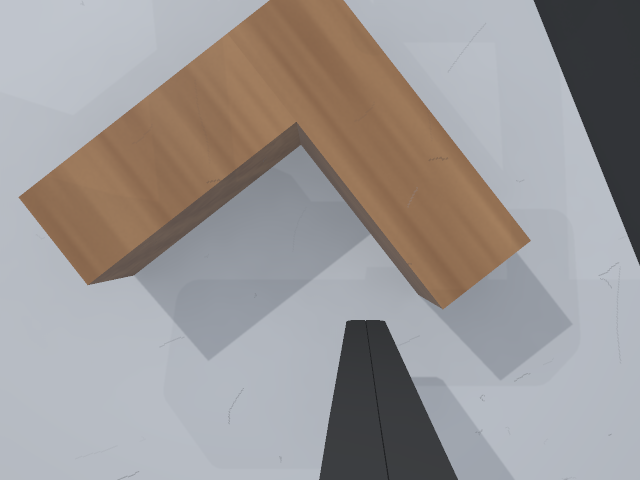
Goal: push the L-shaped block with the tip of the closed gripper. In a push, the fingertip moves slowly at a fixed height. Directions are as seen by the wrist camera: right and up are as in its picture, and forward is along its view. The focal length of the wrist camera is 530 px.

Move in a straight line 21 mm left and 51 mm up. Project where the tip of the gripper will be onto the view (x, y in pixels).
[269, 91]

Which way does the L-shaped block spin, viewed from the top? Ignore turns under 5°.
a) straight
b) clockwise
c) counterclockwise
a

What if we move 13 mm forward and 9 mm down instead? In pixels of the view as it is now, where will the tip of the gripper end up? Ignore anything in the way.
[360, 353]

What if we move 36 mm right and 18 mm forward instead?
[501, 315]

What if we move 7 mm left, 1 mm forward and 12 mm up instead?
[334, 270]

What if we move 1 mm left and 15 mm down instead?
[358, 398]
